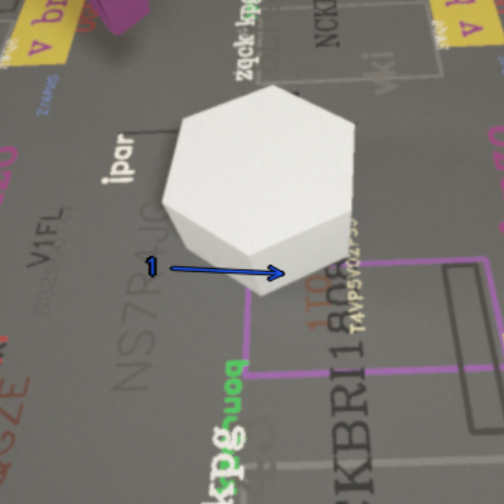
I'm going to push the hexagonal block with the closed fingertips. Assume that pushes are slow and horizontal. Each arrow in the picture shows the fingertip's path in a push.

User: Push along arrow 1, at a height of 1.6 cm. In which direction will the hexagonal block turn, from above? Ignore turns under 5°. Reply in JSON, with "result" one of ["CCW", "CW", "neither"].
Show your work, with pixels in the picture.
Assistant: The push goes from (172, 268) to (281, 273).
In the picture, it goes mostly right.
The center of mass is at (267, 188).
The push's line passes below the center of mass.
Pushing right, below the center of mass, turns it counterclockwise.
Answer: {"result": "CCW"}
